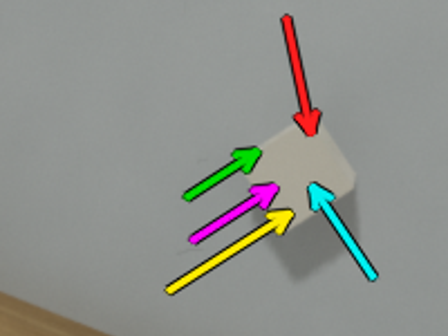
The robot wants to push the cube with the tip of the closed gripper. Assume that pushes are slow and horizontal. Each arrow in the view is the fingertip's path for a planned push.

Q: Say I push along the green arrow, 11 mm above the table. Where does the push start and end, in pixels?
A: From [187, 196] to [256, 152]

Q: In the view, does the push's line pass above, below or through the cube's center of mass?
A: Above it

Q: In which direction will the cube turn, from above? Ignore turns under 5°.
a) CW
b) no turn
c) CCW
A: a
